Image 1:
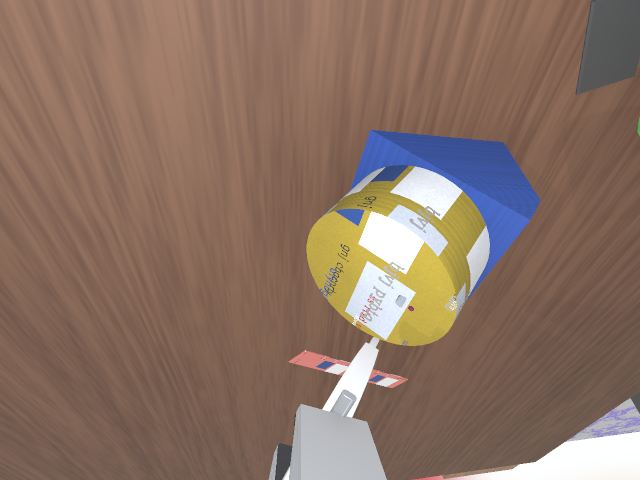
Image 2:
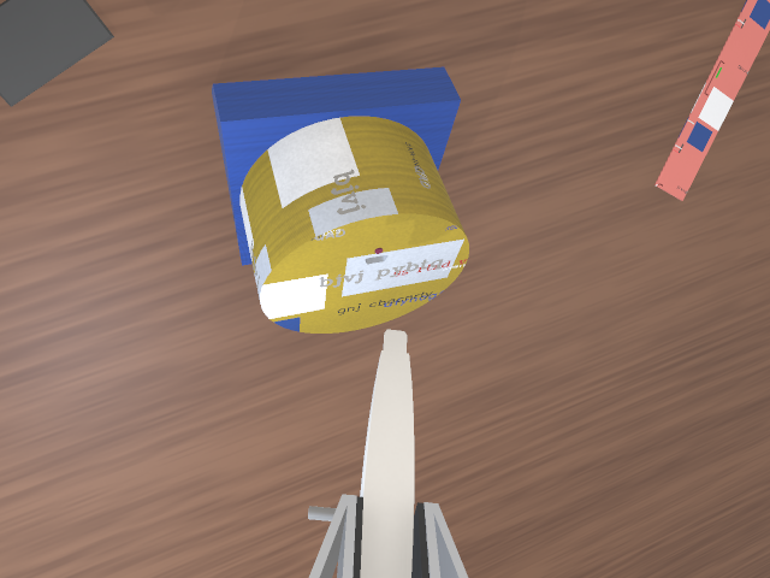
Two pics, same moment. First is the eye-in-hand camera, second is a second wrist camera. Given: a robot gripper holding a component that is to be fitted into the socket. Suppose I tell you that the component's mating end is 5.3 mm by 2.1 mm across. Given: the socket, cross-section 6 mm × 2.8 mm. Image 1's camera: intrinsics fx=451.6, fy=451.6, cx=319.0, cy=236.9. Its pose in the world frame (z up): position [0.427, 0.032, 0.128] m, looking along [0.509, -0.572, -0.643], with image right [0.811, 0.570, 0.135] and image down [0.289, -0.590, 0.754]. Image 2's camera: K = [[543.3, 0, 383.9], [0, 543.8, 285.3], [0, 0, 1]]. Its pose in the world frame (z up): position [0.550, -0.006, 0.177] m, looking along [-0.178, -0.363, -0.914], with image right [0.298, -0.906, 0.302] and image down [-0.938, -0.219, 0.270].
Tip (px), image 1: [374, 342]
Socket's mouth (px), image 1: [400, 300]
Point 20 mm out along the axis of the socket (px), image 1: [371, 341]
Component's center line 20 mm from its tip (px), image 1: [353, 381]
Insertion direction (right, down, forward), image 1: [0.56, -0.53, 0.64]
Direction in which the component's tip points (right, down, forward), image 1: [0.38, -0.32, 0.87]
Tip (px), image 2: [395, 332]
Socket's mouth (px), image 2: [376, 259]
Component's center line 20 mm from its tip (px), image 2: [390, 414]
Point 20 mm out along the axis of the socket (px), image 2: [399, 330]
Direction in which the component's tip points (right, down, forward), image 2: [0.06, -0.80, 0.60]
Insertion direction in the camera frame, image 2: [-0.28, -0.84, 0.46]
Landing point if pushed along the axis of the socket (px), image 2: [371, 258]
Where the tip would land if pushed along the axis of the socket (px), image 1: [403, 299]
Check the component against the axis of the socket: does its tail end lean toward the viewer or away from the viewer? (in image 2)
Toward
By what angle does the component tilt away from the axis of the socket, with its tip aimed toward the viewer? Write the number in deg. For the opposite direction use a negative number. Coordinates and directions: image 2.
-11
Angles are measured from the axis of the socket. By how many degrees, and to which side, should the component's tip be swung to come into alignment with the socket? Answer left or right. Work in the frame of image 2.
18 degrees, left
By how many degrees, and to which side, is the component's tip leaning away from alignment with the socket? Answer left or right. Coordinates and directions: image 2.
18 degrees, right
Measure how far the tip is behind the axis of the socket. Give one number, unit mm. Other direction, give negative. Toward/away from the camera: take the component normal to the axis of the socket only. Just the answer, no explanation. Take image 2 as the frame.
-1.2
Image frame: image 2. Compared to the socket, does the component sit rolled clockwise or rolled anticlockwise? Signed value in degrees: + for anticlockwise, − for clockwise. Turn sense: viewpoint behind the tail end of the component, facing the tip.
0
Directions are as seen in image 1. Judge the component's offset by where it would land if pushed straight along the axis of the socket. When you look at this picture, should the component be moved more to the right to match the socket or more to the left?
left
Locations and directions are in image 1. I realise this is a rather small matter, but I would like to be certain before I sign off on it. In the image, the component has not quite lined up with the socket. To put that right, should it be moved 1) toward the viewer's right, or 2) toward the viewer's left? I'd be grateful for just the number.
2
